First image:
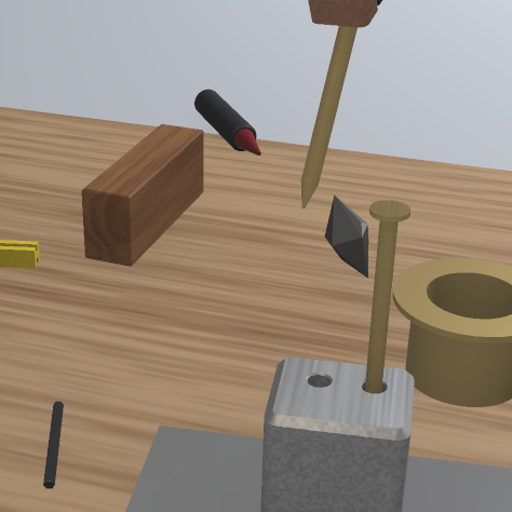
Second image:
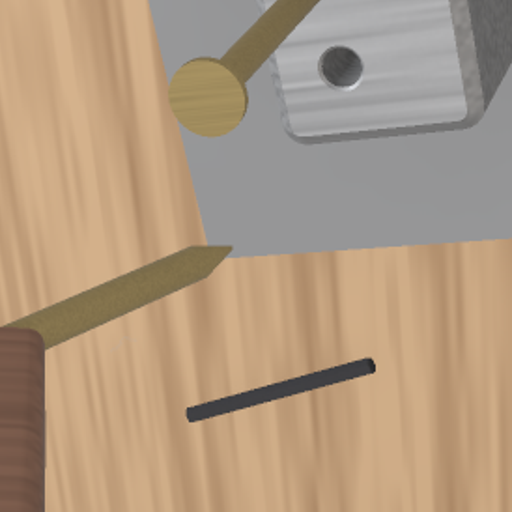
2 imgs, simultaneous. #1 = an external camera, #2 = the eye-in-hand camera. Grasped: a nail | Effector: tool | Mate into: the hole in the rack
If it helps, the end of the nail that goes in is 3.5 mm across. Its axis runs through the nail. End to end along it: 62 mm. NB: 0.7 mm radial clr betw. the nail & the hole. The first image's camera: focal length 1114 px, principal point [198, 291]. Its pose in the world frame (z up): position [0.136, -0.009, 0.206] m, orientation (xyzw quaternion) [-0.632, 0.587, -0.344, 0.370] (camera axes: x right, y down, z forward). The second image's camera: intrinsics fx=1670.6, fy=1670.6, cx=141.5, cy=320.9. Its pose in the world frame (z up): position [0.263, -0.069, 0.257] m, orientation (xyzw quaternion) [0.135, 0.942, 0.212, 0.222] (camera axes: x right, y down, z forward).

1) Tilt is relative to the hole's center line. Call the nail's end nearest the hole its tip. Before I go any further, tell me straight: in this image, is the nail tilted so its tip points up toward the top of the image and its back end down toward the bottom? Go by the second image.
No
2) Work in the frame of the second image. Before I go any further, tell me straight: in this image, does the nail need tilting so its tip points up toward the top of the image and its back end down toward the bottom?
Yes
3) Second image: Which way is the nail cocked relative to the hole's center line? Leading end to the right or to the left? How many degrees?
Right, 20.5°
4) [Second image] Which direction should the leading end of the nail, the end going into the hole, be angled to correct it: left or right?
left
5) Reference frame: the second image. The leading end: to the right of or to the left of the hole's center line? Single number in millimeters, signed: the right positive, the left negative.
-0.8
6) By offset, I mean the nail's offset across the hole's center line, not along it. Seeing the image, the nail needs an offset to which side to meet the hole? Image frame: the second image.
The right
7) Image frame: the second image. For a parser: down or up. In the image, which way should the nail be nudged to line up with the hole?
up
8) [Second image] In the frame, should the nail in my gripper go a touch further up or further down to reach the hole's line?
up
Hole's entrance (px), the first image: [319, 379]
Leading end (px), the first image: [303, 208]
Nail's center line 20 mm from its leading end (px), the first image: [328, 107]
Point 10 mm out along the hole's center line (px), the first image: [321, 339]
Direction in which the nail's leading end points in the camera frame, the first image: [-0.22, 0.95, 0.21]
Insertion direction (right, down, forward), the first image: [0.00, 0.87, 0.49]
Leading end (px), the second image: [231, 247]
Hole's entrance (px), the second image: [341, 68]
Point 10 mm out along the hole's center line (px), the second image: [317, 98]
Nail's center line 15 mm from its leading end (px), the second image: [131, 291]
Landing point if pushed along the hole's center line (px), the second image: [331, 112]
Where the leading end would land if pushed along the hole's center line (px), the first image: [295, 371]
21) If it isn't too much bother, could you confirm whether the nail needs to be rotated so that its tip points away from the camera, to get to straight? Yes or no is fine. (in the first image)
Yes
